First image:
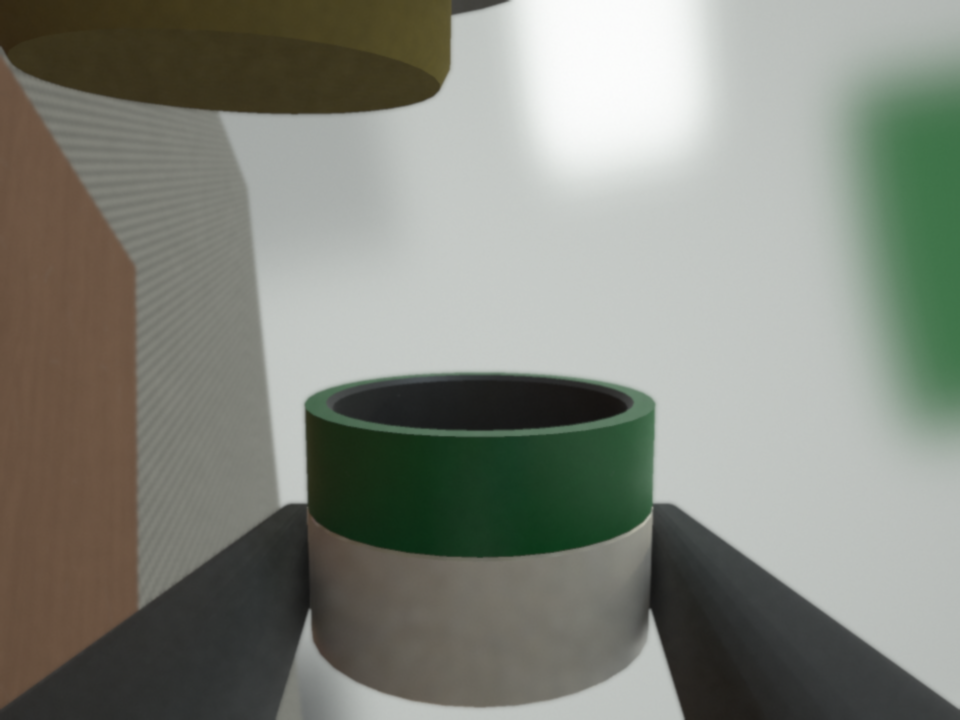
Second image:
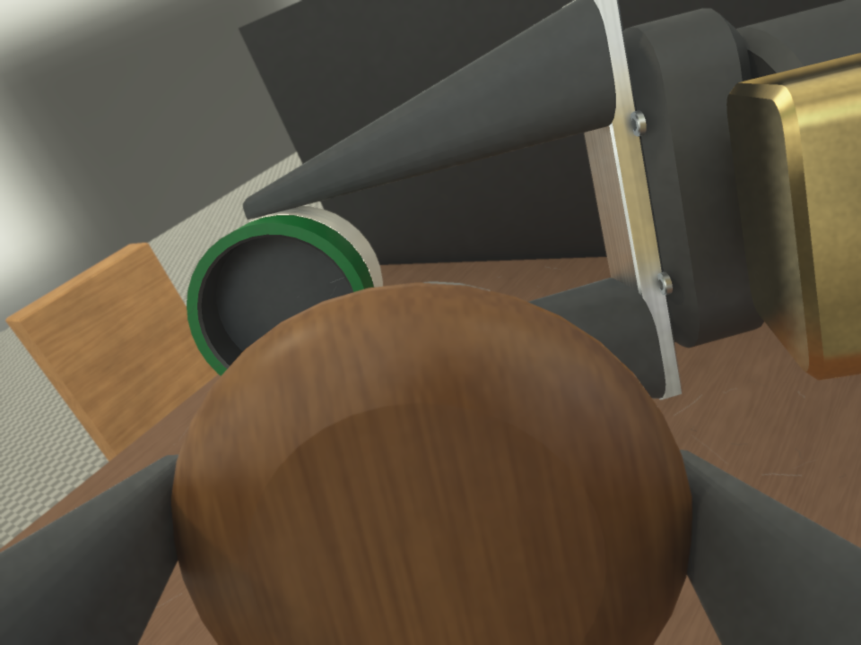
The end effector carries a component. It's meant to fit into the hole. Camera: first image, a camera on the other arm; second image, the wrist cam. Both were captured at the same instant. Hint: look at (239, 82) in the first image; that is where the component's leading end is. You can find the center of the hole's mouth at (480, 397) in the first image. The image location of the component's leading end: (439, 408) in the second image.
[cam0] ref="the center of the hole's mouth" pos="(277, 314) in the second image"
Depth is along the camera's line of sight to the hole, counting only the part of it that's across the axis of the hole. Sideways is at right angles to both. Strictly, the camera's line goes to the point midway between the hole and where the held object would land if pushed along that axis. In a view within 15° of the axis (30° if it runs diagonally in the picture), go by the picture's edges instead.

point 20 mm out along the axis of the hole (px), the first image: (480, 201)
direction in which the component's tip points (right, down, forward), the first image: [-0.02, 0.99, 0.14]
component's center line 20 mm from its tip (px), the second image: (434, 466)
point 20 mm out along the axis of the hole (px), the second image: (247, 348)
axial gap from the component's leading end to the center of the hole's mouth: 26 mm
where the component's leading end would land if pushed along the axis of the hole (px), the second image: (444, 354)
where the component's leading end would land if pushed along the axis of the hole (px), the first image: (254, 475)

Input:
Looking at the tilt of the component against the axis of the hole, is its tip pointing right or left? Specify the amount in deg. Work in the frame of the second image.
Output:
0 deg

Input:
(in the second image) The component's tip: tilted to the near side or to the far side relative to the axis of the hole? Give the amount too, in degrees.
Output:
1 deg to the far side

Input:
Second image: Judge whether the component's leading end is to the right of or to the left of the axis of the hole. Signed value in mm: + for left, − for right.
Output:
-33
